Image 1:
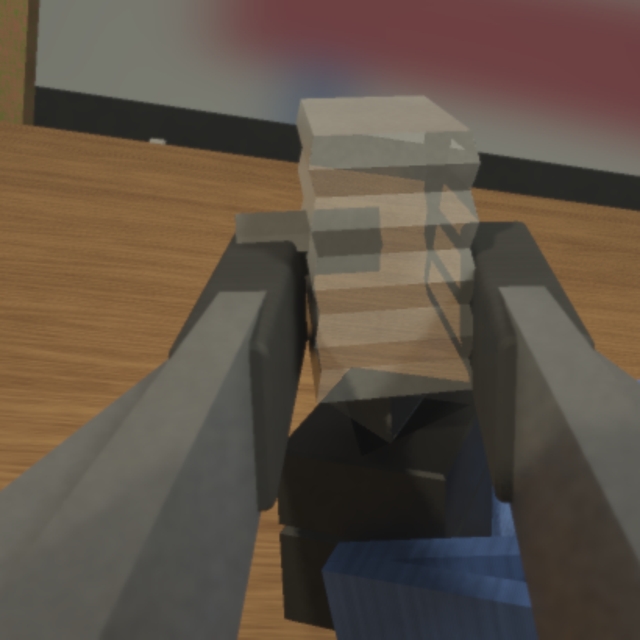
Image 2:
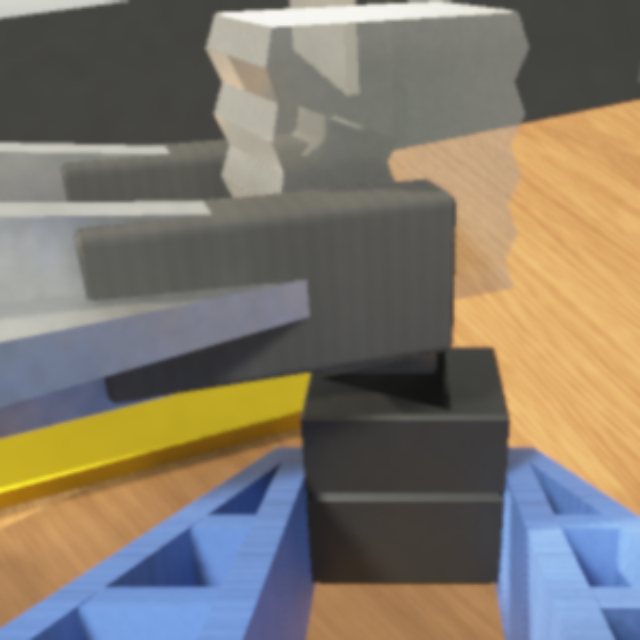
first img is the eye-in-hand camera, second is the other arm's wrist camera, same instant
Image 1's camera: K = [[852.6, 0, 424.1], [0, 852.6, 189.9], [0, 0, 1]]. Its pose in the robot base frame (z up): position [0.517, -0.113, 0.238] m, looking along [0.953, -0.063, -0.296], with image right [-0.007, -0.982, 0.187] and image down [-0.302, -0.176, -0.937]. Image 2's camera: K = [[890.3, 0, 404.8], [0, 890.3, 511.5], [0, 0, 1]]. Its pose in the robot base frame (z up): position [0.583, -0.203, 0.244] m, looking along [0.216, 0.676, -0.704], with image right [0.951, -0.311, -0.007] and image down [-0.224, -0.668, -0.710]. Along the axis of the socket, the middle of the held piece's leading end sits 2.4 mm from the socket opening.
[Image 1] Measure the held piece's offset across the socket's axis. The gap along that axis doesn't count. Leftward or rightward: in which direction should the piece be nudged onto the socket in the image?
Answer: Rightward

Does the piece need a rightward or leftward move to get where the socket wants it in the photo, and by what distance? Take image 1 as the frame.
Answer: Rightward, 1.3 mm

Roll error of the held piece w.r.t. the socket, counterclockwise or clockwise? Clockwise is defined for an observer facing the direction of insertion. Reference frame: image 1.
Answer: counterclockwise

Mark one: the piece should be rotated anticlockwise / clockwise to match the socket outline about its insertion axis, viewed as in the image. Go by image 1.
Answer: clockwise

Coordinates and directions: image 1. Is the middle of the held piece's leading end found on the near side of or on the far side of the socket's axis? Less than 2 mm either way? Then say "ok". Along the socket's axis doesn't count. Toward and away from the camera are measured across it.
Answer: near side

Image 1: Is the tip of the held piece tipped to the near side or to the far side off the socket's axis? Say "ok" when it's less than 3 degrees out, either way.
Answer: ok
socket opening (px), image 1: [391, 414]
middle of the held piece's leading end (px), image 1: [380, 409]
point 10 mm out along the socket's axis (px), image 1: [390, 338]
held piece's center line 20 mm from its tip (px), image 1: [378, 250]
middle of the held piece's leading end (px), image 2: [375, 358]
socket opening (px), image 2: [405, 378]
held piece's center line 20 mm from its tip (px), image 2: [370, 183]
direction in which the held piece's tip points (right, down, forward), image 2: [0.01, 0.83, 0.55]
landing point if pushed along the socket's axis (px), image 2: [376, 377]
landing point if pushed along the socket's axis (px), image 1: [381, 427]

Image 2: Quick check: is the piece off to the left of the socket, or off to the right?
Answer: It's off to the left.

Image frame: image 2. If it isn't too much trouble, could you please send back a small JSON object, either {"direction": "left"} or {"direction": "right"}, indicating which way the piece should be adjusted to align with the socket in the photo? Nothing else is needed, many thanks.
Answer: {"direction": "right"}
